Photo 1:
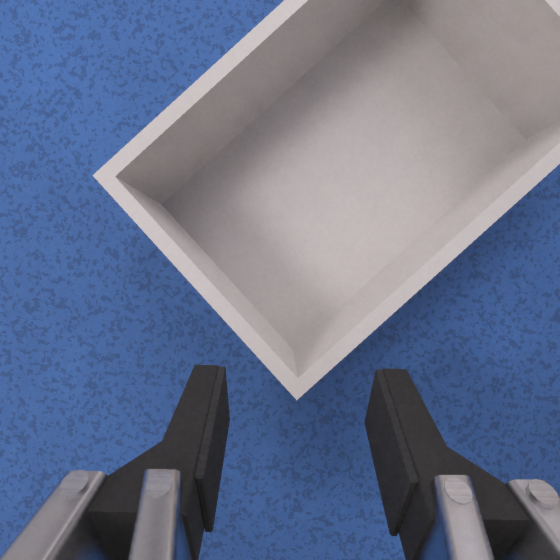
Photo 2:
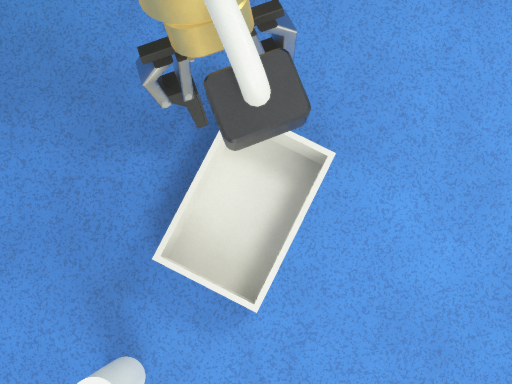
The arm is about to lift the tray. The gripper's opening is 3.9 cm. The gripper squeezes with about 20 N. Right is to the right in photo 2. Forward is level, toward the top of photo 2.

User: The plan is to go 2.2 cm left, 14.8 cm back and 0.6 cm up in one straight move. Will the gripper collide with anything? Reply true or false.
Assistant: true
